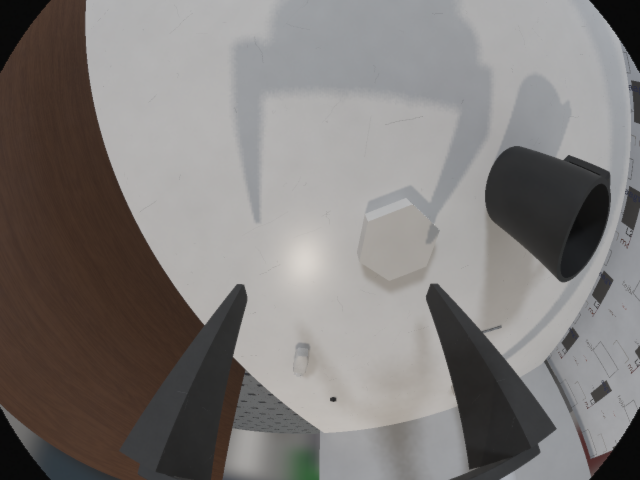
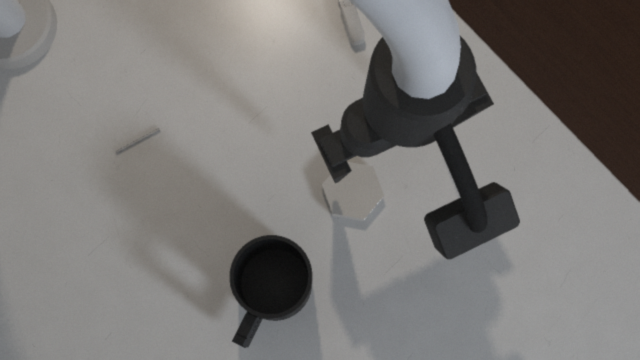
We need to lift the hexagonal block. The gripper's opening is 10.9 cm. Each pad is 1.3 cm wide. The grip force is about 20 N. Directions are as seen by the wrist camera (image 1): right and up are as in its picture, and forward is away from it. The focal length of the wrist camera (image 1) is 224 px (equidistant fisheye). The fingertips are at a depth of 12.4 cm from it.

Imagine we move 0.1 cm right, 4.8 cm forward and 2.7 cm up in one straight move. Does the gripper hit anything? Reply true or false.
true

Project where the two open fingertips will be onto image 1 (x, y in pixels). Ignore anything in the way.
[265, 243] and [402, 244]

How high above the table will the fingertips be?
-1.4 cm

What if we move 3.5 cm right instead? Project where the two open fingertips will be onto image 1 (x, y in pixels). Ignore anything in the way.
[305, 292] and [471, 286]

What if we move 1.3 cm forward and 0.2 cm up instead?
[252, 283] and [419, 283]

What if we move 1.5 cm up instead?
[244, 265] and [429, 265]

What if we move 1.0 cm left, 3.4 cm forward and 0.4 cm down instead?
[247, 286] and [394, 287]
